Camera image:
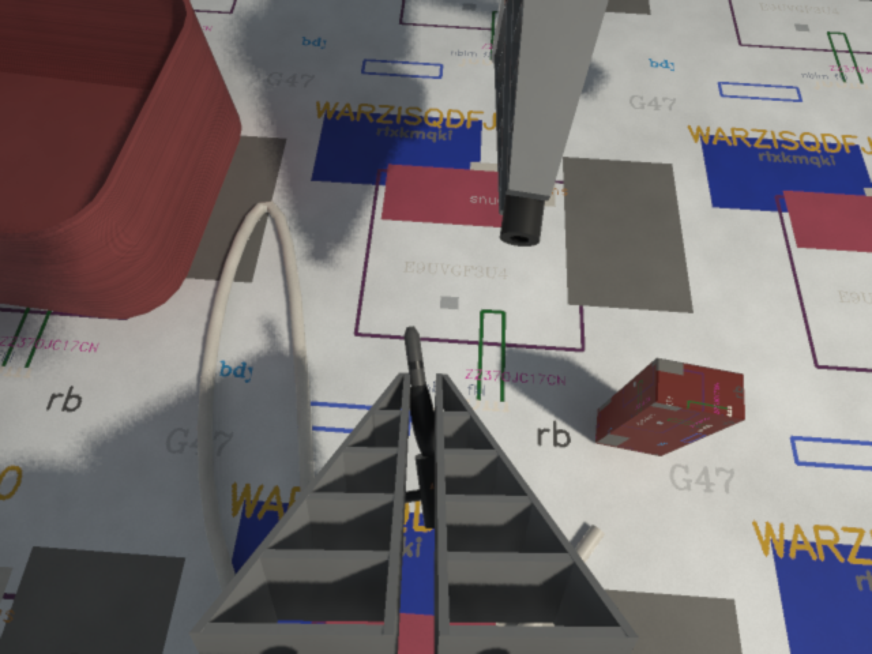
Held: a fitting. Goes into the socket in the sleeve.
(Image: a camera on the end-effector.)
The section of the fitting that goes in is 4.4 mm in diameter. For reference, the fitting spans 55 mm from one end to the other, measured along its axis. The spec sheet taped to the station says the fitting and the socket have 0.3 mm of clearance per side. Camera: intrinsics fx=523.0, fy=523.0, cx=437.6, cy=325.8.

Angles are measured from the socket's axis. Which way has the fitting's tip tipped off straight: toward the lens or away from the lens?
Toward the lens, by 10.4°.
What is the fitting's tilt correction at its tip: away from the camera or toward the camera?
The tip needs 10.4° away from the camera.
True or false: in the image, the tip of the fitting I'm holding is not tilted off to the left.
False
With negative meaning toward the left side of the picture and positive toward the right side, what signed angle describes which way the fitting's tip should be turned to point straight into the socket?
+16.5°
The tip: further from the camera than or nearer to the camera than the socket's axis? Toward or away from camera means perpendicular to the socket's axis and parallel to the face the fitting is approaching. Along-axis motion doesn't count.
Further
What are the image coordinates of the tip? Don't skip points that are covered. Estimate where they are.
(410, 326)
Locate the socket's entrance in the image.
(519, 239)
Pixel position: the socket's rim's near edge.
(520, 236)
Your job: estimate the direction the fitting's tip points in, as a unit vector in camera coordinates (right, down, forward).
[-0.14, -0.99, 0.00]
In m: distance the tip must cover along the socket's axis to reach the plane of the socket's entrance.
0.0263 m
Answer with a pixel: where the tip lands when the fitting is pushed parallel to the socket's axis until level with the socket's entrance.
(425, 235)
